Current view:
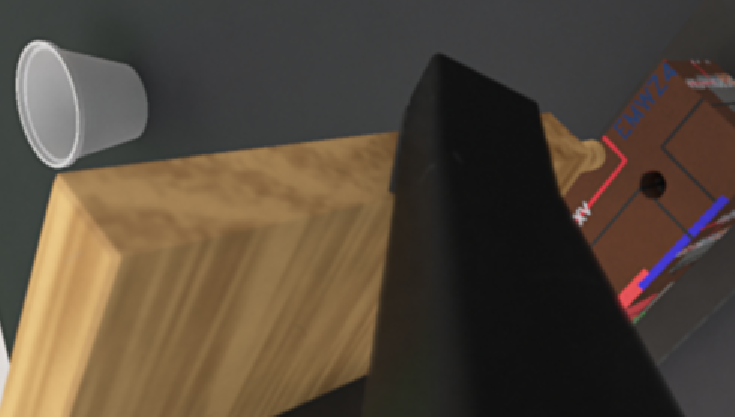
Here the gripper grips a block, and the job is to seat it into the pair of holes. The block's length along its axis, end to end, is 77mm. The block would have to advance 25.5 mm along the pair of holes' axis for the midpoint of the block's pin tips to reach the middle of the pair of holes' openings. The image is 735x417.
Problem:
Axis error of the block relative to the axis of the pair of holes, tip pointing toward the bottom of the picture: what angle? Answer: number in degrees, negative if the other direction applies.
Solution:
-1
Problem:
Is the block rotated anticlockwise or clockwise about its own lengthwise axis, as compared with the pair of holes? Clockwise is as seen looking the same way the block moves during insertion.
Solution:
Anticlockwise
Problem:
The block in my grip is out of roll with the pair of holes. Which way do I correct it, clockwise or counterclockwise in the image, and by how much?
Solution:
Clockwise, by 2°.
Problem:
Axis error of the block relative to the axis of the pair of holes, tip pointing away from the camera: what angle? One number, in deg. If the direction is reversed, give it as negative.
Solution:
1
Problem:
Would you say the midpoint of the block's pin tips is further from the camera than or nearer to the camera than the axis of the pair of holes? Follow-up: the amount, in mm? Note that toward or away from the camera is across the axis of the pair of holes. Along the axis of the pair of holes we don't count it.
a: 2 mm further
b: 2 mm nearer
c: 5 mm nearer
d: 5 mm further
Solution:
c
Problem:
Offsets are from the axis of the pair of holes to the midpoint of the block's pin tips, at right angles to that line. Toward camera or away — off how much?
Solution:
5 mm toward the camera.
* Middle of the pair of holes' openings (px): (611, 232)
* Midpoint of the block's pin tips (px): (550, 214)
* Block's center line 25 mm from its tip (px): (449, 246)
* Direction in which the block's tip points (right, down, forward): [0.58, -0.22, 0.78]
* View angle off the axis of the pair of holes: 30 degrees
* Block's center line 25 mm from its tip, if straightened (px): (446, 242)
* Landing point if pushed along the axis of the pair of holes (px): (627, 193)
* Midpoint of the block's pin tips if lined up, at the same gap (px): (533, 258)
